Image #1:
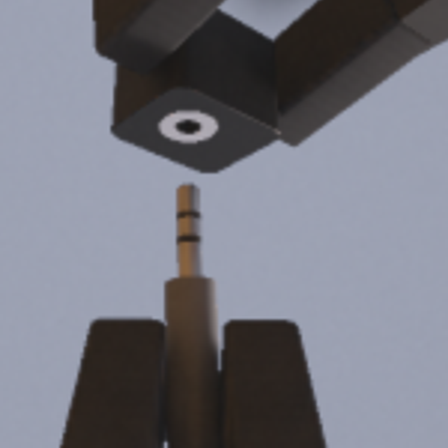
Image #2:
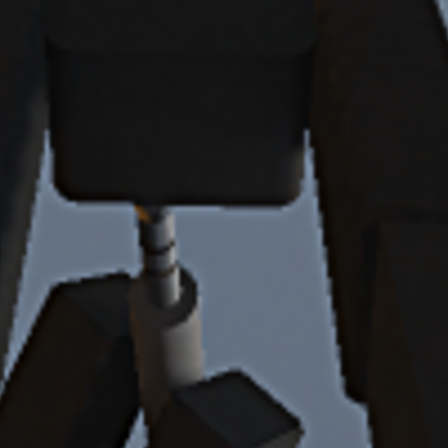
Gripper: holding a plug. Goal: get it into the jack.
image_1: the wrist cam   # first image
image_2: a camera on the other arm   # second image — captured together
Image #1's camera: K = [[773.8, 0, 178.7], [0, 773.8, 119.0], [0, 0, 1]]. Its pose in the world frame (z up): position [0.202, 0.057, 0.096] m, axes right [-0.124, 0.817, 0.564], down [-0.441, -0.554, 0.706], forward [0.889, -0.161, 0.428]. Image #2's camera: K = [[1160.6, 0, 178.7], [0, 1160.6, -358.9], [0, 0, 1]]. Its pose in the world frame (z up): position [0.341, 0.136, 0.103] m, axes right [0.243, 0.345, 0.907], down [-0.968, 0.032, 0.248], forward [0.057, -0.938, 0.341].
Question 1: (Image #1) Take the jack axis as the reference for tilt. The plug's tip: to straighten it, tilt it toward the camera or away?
Away, by 4°.
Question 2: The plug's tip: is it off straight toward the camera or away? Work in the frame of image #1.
Toward, by 4°.
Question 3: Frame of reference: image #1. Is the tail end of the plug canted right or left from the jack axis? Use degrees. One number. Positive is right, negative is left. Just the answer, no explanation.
2
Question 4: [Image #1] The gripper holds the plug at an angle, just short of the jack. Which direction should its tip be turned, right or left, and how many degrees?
Right, 2 degrees
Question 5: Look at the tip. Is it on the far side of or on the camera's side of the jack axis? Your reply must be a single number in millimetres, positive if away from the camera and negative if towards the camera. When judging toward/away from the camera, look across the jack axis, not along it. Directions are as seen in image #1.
0.3
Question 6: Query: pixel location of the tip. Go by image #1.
(187, 187)
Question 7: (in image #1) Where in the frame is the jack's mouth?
(188, 126)
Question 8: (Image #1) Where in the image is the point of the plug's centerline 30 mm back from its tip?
(194, 410)
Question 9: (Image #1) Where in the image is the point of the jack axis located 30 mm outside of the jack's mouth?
(186, 325)
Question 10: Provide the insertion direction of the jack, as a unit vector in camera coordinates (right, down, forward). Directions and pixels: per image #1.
[0.02, -0.85, 0.53]
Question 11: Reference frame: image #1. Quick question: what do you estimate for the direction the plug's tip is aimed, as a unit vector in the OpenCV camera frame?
[-0.02, -0.88, 0.47]
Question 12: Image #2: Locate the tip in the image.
(153, 203)
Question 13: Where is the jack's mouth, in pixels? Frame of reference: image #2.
(152, 129)
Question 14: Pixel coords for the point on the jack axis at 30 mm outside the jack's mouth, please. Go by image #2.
(151, 339)
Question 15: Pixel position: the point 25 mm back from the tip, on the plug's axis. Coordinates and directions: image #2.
(170, 360)
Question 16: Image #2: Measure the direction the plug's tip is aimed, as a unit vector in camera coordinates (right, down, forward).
[-0.06, -0.88, -0.47]
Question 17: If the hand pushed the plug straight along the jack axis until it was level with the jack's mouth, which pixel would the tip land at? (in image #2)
(154, 128)
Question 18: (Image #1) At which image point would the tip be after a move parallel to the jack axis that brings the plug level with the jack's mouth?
(188, 127)
